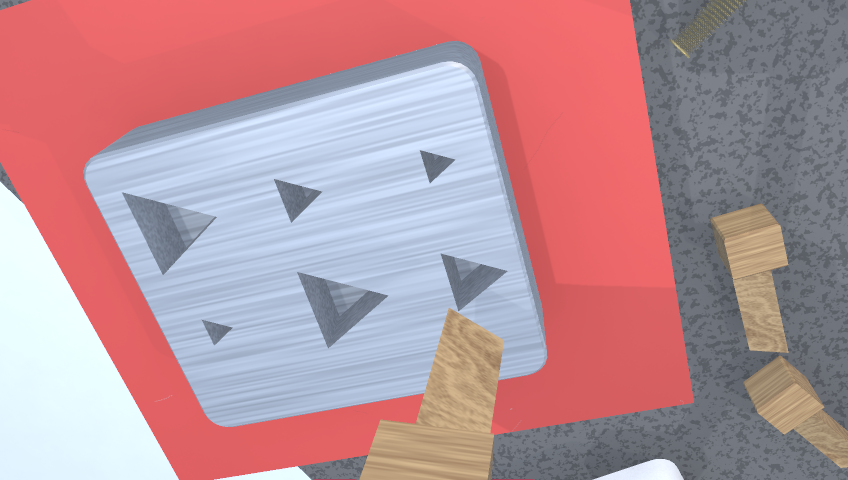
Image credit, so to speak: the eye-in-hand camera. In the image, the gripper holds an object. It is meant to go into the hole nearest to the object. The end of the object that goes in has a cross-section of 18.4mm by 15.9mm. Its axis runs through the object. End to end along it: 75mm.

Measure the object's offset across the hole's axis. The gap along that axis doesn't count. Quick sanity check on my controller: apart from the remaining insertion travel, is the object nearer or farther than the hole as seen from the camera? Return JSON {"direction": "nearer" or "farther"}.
{"direction": "farther"}
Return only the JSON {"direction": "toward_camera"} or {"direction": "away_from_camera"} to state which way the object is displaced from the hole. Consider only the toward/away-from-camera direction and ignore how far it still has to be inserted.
{"direction": "away_from_camera"}
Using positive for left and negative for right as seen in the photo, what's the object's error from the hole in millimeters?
-0.6 mm
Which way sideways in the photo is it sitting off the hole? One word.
right
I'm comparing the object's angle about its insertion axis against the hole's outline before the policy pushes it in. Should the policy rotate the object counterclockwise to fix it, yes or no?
Yes.
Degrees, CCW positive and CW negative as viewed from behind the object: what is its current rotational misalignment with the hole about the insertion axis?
-16°
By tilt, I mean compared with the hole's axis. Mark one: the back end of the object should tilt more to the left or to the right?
right
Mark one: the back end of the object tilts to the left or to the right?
left
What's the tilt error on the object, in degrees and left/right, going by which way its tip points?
5° right
